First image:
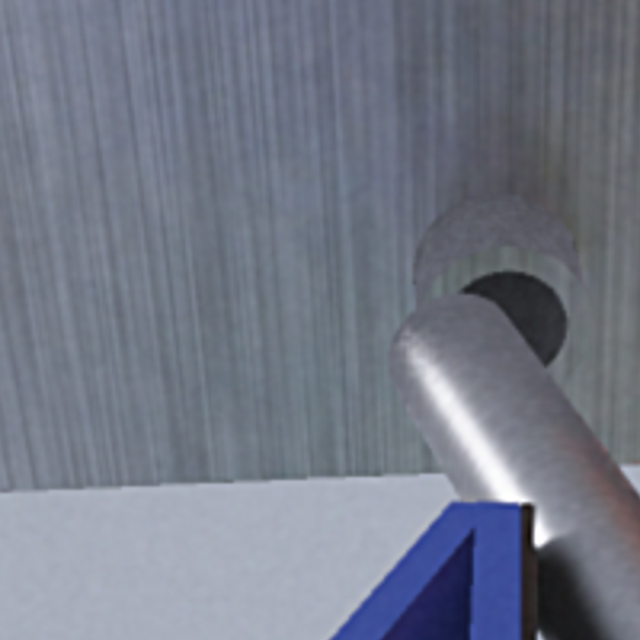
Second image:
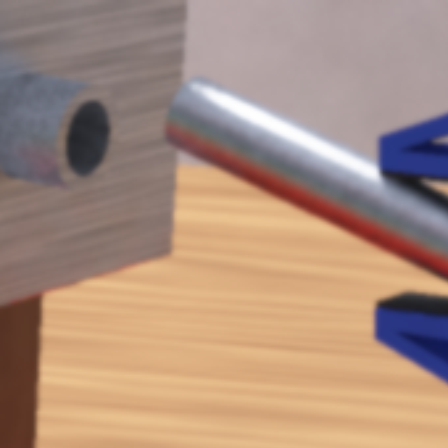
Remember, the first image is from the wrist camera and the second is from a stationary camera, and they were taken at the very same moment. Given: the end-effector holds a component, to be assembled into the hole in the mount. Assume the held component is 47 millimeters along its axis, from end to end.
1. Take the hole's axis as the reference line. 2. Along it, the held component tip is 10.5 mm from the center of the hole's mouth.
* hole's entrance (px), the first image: (505, 328)
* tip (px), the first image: (452, 355)
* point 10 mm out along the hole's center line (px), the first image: (518, 400)
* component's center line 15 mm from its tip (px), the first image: (530, 473)
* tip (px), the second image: (187, 111)
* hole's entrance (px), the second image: (88, 138)
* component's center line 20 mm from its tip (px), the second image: (336, 183)
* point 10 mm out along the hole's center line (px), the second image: (162, 153)
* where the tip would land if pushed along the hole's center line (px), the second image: (109, 96)
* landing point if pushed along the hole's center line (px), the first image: (443, 281)

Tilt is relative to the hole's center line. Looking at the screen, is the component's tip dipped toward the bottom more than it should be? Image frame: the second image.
No

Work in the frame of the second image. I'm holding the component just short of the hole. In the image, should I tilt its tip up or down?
Down

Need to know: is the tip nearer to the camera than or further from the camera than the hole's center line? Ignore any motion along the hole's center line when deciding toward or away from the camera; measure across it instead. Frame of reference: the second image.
further

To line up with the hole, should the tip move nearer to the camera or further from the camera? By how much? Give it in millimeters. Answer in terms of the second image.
2.5 mm nearer

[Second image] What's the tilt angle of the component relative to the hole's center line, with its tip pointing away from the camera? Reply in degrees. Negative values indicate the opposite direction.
-4

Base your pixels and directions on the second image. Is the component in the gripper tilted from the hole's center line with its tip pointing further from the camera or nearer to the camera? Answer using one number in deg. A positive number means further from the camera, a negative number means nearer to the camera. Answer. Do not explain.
-4

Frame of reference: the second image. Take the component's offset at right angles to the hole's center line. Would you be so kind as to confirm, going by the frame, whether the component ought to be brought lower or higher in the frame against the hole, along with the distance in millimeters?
Lower, 4.9 mm

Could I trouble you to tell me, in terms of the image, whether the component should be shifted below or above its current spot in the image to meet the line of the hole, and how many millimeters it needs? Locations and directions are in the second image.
Below, 4.9 mm
